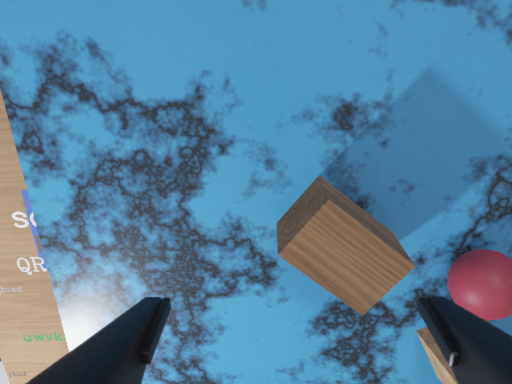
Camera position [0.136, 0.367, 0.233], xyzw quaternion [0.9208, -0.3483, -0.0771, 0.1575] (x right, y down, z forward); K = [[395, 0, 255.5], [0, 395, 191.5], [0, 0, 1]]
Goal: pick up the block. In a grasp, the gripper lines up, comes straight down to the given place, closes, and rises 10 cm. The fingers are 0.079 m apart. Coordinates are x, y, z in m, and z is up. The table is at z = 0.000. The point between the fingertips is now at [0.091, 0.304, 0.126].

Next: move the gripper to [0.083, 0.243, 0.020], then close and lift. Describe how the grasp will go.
It slips out as the fingers close.

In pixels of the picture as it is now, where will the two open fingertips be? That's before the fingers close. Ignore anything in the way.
[273, 268] and [403, 268]

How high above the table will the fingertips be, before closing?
0.020 m
